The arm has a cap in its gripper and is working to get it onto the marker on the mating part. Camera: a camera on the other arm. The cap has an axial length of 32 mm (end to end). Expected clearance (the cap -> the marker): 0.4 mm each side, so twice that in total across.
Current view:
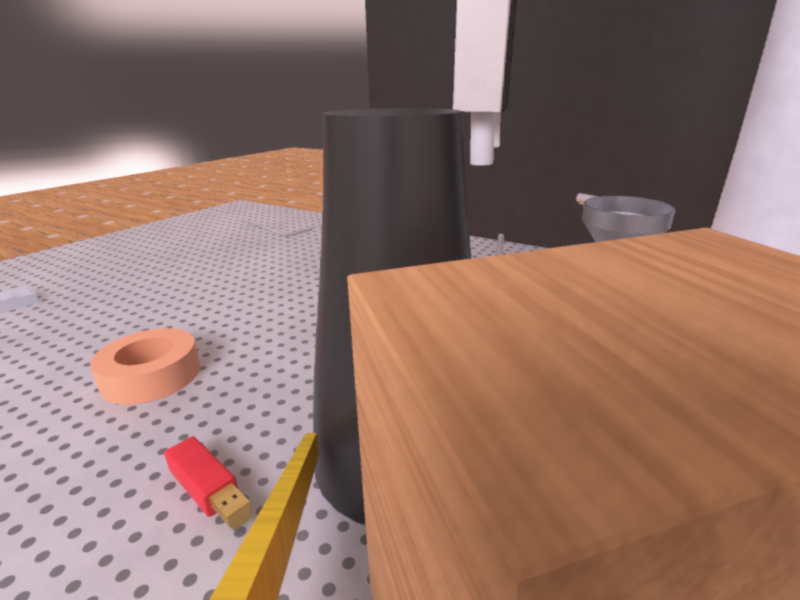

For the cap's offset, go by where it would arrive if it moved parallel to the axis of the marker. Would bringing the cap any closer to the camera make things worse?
No
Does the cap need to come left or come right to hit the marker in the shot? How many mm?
Right, 10.3 mm
